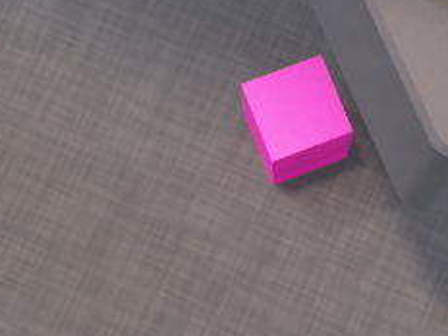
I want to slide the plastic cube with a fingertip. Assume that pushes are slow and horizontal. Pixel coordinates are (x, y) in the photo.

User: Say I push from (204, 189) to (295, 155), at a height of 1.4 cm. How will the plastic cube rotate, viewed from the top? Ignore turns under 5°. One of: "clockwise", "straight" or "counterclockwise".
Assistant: counterclockwise
